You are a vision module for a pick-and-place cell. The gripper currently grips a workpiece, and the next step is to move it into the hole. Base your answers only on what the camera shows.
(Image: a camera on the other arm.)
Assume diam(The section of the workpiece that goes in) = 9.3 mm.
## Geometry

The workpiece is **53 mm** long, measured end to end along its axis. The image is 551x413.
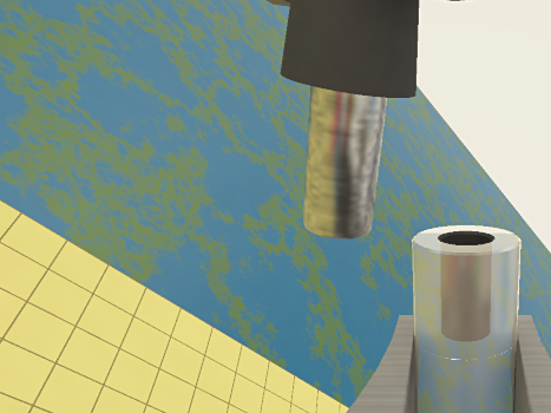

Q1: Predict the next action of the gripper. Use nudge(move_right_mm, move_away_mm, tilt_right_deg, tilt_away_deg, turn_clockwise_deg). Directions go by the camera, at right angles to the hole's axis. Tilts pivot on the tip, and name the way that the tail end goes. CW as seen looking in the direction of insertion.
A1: nudge(20.1, 23.1, -9, 7, 0)
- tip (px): (337,226)
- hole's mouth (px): (466,237)
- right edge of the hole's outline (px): (491,237)
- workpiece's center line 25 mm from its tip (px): (354,29)
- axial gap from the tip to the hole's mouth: 8.3 mm
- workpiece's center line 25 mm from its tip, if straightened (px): (323,27)
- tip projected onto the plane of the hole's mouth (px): (341,283)
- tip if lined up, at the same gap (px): (466,193)
